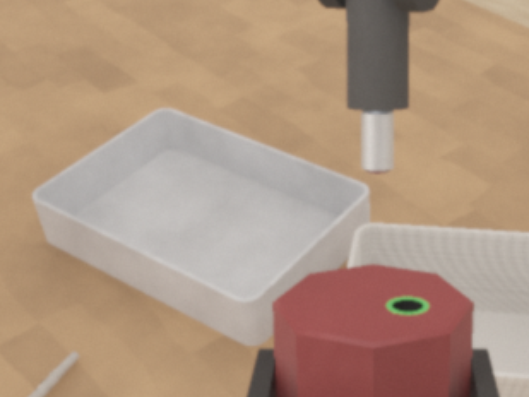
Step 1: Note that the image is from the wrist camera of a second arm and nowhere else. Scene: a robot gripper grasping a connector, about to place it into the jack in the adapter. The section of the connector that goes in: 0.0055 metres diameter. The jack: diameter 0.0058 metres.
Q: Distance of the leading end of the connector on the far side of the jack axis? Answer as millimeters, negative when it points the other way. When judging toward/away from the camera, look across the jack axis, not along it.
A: 0

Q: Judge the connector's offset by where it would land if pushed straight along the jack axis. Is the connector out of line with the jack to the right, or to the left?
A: left

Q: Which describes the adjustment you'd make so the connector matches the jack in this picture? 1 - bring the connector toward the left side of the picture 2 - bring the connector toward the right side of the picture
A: 2

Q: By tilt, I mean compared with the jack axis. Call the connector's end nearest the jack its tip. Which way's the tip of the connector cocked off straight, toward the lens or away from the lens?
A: Toward

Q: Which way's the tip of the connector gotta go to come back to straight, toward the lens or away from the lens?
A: Away
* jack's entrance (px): (407, 305)
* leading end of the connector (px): (377, 172)
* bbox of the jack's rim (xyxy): [391, 299, 423, 312]
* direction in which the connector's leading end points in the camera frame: [0.00, 0.97, 0.22]
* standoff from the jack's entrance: 25 mm
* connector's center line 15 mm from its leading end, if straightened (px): (377, 84)
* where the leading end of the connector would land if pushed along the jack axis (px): (377, 304)
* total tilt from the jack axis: 5.1 degrees
